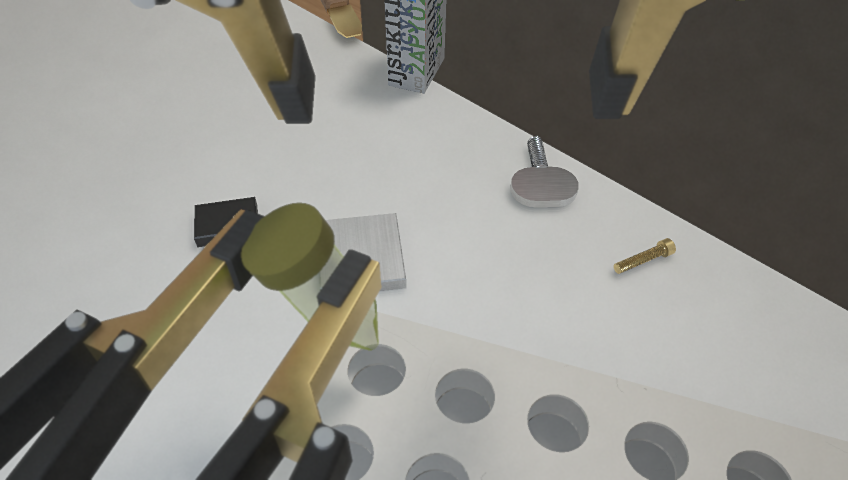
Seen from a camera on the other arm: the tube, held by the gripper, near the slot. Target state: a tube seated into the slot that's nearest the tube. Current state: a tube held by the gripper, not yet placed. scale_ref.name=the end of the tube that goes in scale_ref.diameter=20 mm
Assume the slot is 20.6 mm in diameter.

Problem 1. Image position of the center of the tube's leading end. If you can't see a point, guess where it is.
(371, 343)

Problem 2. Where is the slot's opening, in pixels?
(376, 369)

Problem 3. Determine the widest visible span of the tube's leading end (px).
16

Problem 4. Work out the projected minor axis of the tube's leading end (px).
12

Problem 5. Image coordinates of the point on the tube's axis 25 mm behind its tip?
(336, 302)

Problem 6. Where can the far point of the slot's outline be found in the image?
(374, 344)

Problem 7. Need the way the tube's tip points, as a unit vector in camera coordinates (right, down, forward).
[0.37, 0.60, 0.71]

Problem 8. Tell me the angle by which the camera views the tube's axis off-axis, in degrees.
40

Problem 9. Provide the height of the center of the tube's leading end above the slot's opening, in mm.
23.1

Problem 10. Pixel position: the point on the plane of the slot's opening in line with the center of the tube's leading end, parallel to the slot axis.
(375, 378)

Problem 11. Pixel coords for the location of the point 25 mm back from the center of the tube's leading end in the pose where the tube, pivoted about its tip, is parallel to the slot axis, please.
(367, 299)

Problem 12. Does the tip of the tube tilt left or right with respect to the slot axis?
Right

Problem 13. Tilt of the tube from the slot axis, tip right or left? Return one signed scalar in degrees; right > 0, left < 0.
21

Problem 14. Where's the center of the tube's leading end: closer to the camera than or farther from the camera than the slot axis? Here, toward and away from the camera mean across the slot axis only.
Closer

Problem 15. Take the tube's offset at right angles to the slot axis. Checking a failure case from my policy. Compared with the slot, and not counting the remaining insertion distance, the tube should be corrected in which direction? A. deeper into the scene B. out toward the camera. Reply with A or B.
A

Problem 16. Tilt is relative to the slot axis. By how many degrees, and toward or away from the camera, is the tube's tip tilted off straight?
4 degrees, toward the camera.
